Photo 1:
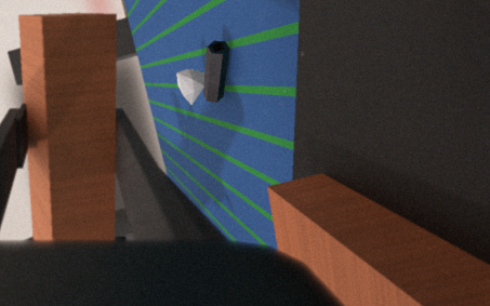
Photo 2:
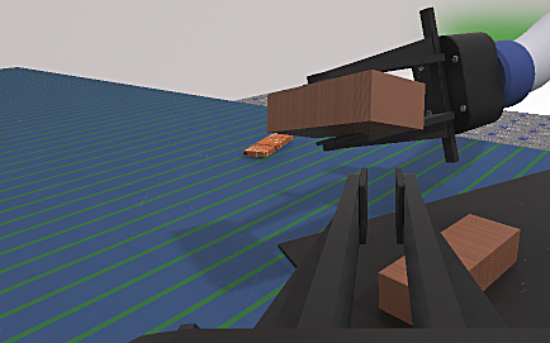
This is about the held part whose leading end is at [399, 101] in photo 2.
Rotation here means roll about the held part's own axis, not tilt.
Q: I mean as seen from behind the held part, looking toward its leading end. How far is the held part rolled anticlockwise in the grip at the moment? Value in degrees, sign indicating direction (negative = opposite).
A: 17
